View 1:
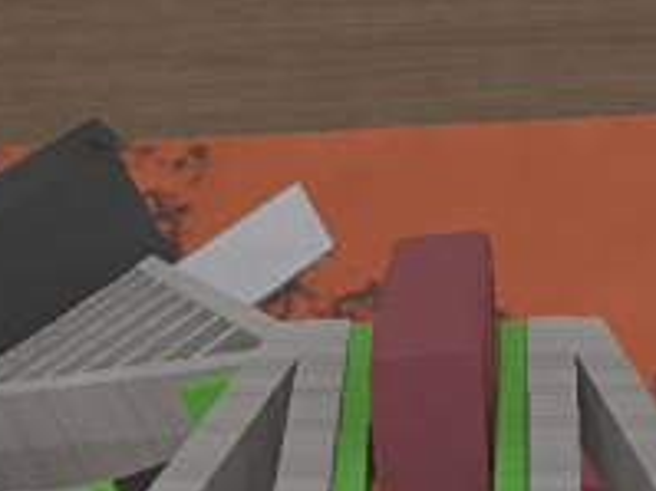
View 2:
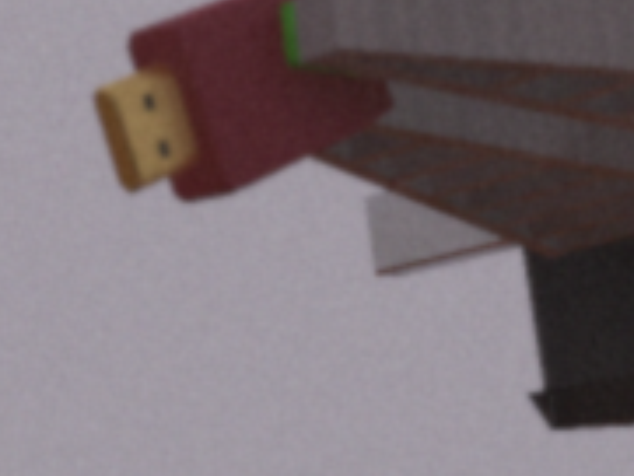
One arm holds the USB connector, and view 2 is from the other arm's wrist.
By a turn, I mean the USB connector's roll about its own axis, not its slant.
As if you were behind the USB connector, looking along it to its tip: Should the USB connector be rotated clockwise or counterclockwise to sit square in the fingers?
Clockwise

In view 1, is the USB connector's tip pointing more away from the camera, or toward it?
Away
